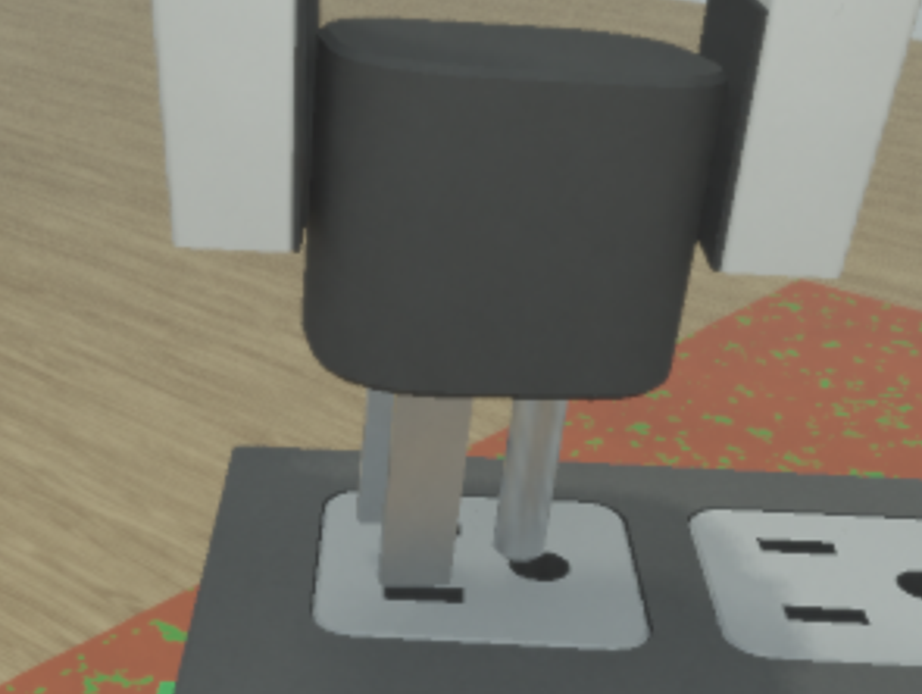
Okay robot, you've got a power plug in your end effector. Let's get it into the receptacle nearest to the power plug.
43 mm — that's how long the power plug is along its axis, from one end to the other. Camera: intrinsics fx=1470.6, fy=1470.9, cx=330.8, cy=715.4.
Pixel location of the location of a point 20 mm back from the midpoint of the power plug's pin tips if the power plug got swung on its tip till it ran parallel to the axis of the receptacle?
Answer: (474, 343)
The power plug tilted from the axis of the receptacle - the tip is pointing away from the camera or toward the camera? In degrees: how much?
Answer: 4 degrees toward
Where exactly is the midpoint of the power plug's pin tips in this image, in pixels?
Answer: (455, 552)
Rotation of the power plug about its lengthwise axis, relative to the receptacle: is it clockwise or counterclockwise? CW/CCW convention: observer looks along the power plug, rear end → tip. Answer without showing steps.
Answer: Counterclockwise
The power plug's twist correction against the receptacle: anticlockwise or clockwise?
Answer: The twist correction is clockwise.
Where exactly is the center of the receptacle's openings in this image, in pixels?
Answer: (477, 562)
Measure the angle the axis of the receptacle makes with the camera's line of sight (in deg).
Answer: 61
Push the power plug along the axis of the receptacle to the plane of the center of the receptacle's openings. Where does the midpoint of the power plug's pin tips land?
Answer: (452, 578)
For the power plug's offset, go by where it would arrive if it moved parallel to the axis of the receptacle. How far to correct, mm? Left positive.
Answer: -2.1 mm
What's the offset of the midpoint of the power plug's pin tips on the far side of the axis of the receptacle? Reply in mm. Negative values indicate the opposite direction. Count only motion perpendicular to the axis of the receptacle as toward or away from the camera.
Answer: -3.5
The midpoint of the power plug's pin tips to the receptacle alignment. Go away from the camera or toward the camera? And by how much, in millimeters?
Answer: 3.5 mm away
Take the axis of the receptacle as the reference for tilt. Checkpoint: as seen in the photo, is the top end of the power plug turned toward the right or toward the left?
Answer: right
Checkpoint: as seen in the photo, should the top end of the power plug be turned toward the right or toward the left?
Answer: left
